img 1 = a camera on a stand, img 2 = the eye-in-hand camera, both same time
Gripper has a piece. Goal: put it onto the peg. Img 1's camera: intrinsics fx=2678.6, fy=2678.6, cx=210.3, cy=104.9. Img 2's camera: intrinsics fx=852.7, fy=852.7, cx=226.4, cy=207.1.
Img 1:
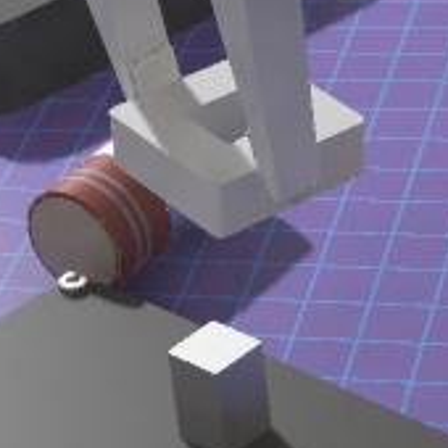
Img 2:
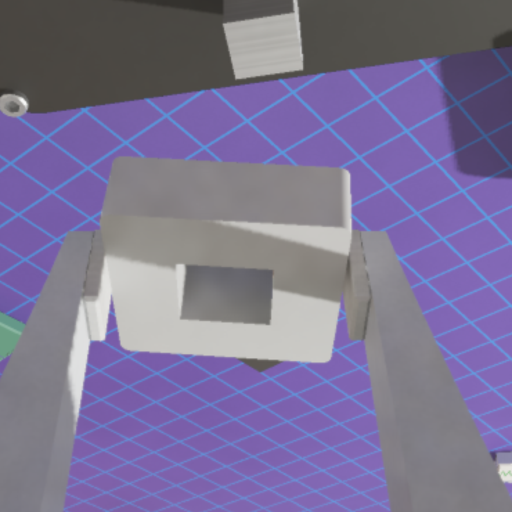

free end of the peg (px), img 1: (214, 346)
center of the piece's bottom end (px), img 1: (238, 167)
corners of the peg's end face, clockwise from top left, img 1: (167, 351), (213, 320), (261, 341), (215, 373)
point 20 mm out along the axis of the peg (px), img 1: (202, 257)
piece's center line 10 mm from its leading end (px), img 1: (236, 120)
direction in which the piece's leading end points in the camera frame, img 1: [0.06, 0.85, 0.52]
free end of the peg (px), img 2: (264, 47)
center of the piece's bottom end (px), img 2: (230, 236)
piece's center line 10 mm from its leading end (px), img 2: (225, 289)
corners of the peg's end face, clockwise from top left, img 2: (223, 23), (294, 12), (303, 69), (235, 79)
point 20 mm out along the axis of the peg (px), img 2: (267, 122)
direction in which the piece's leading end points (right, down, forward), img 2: [0.07, -0.75, 0.66]
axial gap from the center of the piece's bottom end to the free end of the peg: 39.0 mm
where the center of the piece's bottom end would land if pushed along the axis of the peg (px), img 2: (231, 75)
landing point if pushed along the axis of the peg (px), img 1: (260, 345)
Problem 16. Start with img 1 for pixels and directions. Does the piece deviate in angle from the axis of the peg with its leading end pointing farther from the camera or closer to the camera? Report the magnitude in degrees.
farther, 3°
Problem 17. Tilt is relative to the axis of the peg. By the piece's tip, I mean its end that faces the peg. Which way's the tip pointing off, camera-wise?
Away from the camera.
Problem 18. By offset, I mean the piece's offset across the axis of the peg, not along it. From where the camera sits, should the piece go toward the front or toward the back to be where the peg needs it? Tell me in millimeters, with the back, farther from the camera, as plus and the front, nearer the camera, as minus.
+1.5 mm
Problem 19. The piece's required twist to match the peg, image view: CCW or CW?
CCW
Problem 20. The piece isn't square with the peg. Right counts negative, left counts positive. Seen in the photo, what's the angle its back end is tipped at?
-3°
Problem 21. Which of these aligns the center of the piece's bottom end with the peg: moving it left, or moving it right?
left
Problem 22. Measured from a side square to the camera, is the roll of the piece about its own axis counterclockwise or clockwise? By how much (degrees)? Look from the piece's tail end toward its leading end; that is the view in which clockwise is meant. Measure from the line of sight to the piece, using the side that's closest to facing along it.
counterclockwise, 35°
